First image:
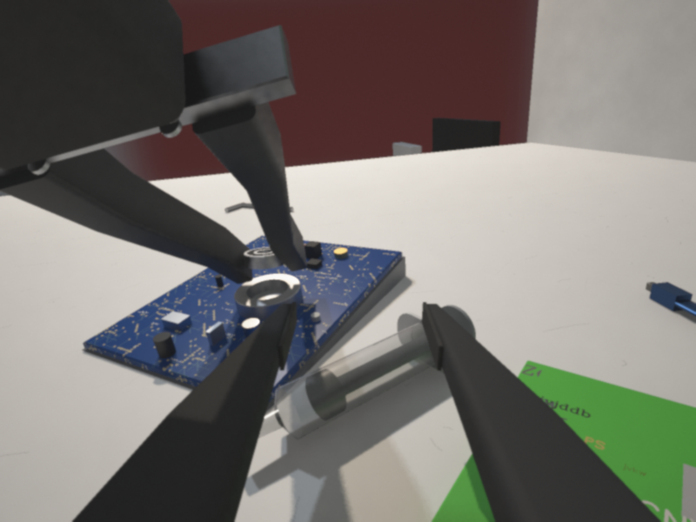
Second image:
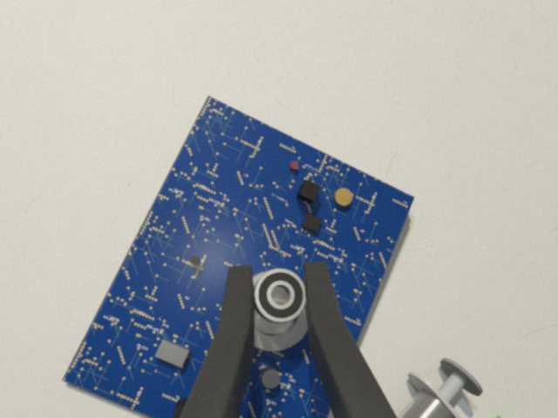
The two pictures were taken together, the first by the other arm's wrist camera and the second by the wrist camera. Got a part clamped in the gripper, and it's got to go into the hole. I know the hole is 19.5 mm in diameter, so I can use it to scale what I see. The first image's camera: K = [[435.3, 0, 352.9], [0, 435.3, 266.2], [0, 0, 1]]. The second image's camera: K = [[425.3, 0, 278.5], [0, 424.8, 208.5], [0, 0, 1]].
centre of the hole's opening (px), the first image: (267, 288)
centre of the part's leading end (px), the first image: (265, 263)
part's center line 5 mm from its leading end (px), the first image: (264, 253)
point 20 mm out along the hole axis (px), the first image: (258, 249)
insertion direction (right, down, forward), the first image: [0.10, 0.89, 0.44]
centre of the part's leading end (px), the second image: (277, 296)
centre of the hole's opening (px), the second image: (274, 310)
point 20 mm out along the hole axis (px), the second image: (282, 317)
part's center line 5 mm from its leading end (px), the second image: (280, 295)
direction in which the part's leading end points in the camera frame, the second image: [-0.19, 0.31, 0.93]
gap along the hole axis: 10 mm
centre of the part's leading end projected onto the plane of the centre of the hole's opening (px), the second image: (273, 294)
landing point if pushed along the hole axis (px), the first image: (269, 282)

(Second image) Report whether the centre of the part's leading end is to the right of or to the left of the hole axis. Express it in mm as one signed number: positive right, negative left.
0

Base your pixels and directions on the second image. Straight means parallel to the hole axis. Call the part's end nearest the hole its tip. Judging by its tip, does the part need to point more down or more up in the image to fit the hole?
up

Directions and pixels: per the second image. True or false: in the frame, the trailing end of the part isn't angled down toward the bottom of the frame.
True

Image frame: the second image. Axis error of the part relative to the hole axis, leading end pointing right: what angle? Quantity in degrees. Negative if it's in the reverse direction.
-2

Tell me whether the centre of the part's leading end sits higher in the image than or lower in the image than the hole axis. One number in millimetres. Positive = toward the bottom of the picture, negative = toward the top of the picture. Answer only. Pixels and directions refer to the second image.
-6

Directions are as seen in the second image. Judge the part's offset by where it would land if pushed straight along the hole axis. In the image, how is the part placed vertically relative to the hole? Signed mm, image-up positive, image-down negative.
+6 mm
